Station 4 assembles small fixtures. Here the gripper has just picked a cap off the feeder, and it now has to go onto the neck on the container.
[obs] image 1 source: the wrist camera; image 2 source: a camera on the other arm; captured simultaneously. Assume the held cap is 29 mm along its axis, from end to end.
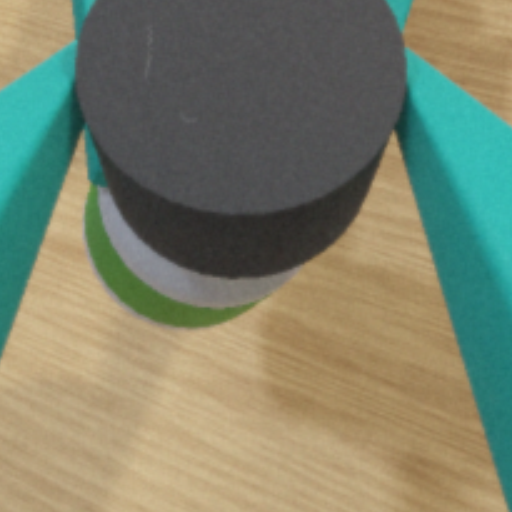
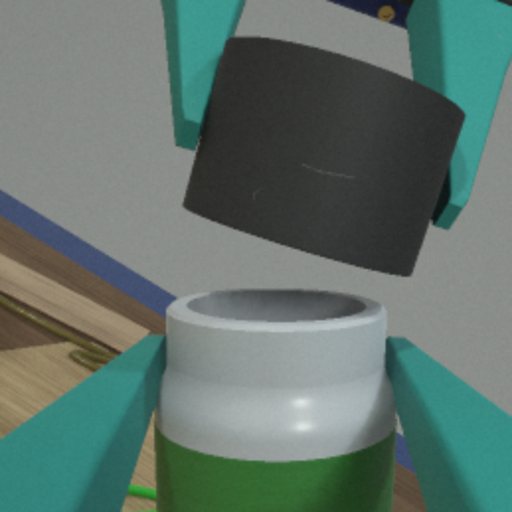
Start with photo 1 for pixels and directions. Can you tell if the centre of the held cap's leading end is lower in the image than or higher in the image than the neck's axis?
Lower
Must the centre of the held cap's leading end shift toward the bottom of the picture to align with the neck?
No
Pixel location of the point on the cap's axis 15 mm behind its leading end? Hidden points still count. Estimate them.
(241, 100)
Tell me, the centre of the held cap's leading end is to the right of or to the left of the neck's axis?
Left
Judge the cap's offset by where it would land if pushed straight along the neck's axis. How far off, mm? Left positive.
4 mm
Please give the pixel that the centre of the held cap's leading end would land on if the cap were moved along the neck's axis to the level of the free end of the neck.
(221, 166)
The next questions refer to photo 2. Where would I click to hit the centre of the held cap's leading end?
(297, 240)
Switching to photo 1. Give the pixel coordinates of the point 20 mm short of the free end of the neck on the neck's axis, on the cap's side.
(281, 105)
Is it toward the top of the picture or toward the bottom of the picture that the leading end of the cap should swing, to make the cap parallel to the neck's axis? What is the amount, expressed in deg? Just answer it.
1° up
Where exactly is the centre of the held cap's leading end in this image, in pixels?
(240, 142)
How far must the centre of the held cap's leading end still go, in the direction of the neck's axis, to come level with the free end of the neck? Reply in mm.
11 mm
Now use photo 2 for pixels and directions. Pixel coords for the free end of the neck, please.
(276, 303)
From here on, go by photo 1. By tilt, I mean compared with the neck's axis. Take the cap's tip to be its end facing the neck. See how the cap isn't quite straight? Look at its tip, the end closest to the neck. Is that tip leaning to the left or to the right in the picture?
Right
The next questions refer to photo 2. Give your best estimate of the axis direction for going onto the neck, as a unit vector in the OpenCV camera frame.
[-0.01, 0.98, 0.21]
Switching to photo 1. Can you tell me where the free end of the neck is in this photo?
(244, 150)
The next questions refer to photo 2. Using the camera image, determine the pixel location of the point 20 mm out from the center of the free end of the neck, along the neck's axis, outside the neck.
(277, 193)
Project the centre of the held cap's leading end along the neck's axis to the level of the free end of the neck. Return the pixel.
(296, 300)
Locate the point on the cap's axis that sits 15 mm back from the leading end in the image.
(321, 161)
